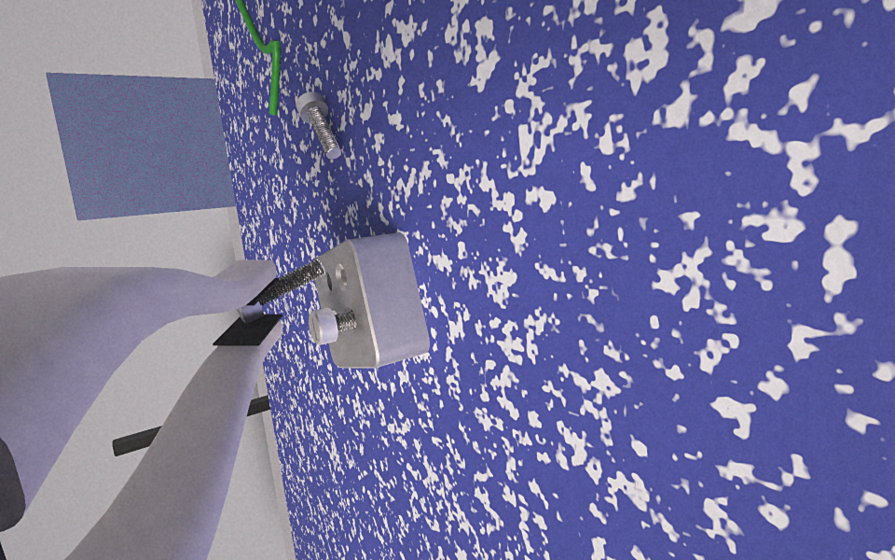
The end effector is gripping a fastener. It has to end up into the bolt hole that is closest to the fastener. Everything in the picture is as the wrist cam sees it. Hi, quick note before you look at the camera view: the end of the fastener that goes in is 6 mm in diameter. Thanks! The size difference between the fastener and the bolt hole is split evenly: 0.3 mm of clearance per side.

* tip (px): x=320, y=266
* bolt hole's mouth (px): x=341, y=277
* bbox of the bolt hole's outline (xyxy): [337, 267, 345, 286]
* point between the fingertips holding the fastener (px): x=260, y=297
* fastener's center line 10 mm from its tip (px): x=293, y=280
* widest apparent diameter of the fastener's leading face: 18 px
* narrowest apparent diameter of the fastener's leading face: 5 px
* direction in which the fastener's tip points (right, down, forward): [0.78, -0.45, 0.44]
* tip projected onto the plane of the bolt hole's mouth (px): x=340, y=263
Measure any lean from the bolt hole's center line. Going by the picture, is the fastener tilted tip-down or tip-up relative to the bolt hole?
tip-up
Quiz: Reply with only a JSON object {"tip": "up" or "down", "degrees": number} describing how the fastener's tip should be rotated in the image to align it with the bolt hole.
{"tip": "down", "degrees": 16.7}
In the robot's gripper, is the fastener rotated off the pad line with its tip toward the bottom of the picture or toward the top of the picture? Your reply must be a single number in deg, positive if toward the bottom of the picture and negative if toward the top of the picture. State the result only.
-17.2
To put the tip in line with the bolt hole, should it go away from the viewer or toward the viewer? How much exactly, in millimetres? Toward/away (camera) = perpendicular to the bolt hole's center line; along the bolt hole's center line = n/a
1.3 mm away
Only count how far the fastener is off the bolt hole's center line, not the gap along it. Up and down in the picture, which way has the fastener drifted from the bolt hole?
Up
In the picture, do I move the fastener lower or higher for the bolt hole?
Move it lower in the picture.
